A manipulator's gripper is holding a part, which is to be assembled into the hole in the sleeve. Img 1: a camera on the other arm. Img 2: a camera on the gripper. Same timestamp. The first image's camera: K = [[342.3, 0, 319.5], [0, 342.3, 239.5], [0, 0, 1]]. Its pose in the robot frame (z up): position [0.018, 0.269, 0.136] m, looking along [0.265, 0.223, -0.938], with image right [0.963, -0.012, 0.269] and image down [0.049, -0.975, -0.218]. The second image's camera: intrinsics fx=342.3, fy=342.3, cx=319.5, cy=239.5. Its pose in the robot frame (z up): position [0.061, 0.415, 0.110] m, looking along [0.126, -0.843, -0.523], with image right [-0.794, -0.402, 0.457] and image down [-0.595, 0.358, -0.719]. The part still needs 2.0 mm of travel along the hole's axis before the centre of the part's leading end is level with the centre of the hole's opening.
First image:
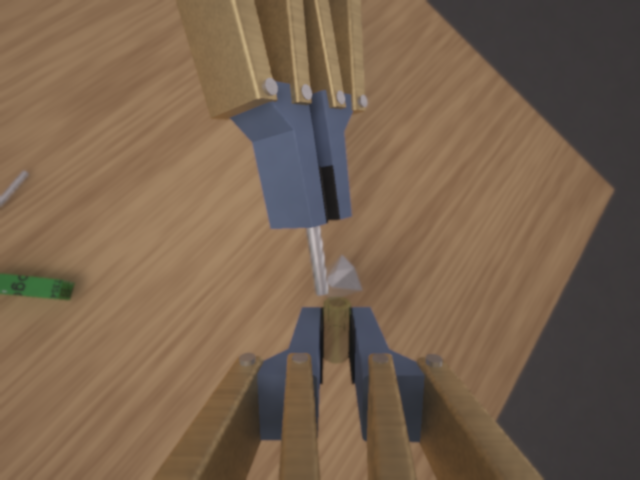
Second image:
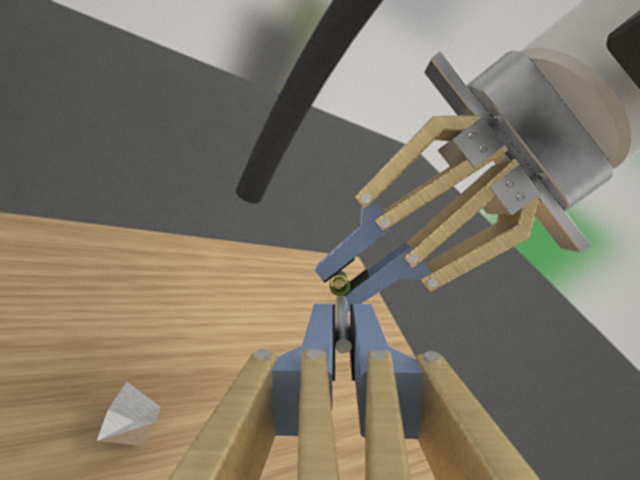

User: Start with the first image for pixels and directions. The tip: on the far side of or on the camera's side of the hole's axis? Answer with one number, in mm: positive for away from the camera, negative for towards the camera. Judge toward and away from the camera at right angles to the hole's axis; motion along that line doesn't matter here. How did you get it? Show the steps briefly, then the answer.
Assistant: Tip at (321, 292), hole at (337, 302)
Gap along the axis ≈ 2.0 mm
Pushed straight in, it lands at (321, 297)
Its miss has a component of 4.6 px away from the camera
Scale that way ≈ 1.2 px/mm
Offset = 4.6 / 1.2 = 3.8 mm
Answer: 3.8
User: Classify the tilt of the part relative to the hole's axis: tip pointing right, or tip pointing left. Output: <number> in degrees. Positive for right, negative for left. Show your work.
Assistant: Tip at (321, 292)
20 mm back along its center line: (314, 243)
If it were straight, that would be at (322, 244)
The difference has a component of 8.2 px left
At about 2.62 px/mm, that's 8.2 / 2.62 = 3.1 mm
Its back end leans asin(3.1 / 20) = 9° that way, so its tip points right
Answer: 9
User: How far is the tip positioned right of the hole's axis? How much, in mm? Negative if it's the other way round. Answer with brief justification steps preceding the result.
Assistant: Tip at (321, 292), hole at (337, 302)
Gap along the axis ≈ 2.0 mm
Pushed straight in, it lands at (321, 297)
Its miss has a component of 15.5 px left
Scale that way ≈ 2.56 px/mm
Offset = 15.5 / 2.56 = 6.1 mm
Answer: -6.1
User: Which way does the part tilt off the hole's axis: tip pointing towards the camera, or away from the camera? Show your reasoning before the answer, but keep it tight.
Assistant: If it were straight, the part would be seen about 64° from end-on
It's seen about 72° from end-on
Its back end leans 72 - 64 = 8° away from the camera, so its tip points towards the camera
Answer: towards
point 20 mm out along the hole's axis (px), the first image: (338, 253)
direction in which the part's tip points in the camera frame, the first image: [0.14, 0.98, 0.16]
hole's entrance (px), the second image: (339, 285)
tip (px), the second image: (341, 300)
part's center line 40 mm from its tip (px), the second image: (343, 343)
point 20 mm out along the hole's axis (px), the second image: (341, 292)
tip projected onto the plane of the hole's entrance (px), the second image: (341, 300)
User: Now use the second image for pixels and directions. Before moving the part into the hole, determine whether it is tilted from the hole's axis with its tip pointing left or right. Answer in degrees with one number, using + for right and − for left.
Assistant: 1
